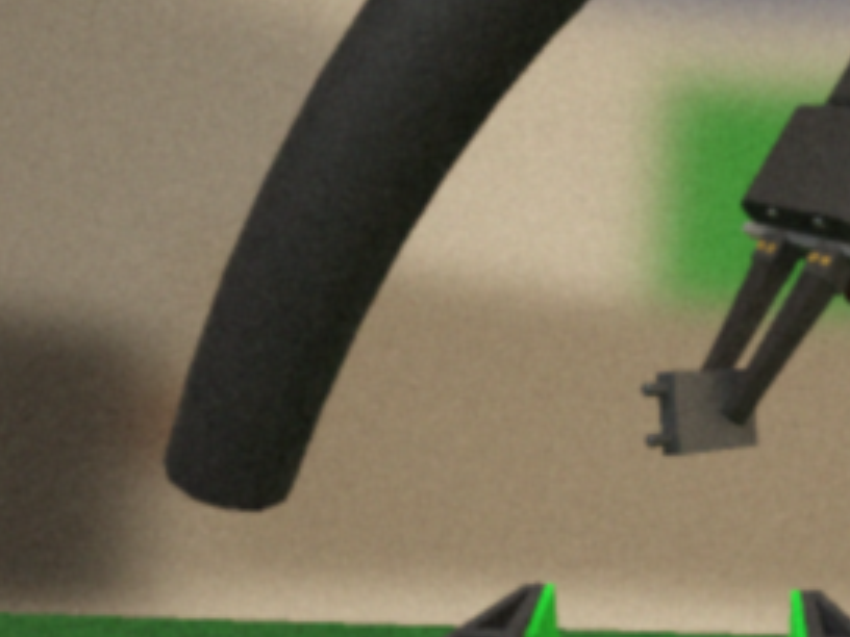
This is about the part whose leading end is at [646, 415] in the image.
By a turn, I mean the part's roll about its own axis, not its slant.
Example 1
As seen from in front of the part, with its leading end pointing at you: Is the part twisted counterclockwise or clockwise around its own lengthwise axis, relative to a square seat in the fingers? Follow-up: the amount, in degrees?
counterclockwise, 20 degrees
